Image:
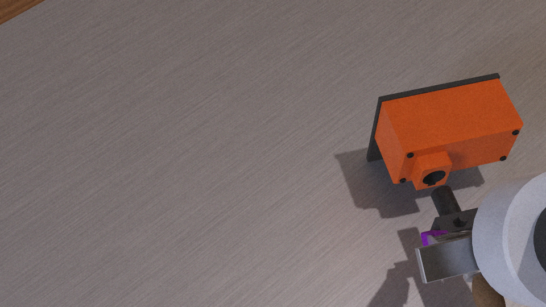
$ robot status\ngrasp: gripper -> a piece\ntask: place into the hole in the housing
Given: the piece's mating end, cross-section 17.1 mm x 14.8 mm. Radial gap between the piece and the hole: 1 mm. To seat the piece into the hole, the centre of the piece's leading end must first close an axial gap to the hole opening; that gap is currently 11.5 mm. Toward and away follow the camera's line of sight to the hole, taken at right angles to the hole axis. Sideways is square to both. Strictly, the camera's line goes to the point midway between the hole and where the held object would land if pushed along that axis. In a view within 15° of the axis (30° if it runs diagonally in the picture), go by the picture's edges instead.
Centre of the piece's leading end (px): (440, 191)
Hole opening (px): (434, 177)
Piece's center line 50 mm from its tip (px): (469, 255)
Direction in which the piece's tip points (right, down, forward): [-0.25, -0.80, 0.54]
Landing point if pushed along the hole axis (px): (434, 177)
